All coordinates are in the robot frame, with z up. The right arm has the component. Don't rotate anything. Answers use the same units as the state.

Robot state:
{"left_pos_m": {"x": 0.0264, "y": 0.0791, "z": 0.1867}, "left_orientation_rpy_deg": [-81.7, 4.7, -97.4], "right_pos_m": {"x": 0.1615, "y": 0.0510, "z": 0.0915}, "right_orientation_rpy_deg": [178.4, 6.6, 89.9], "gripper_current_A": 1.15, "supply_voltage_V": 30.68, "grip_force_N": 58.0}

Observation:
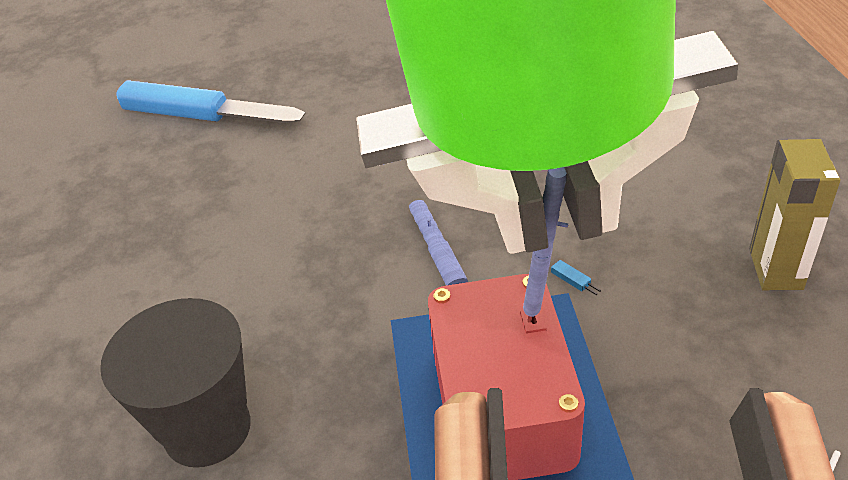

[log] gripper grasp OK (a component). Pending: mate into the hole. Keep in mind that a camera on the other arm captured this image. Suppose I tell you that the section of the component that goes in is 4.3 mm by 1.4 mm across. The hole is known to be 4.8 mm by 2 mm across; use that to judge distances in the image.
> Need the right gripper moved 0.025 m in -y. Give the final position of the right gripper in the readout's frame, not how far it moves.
{"x": 0.1615, "y": 0.0260, "z": 0.0915}
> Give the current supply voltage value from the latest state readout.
30.68 V
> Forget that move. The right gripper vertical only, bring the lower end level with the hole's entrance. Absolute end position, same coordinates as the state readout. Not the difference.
{"x": 0.1615, "y": 0.0510, "z": 0.0896}
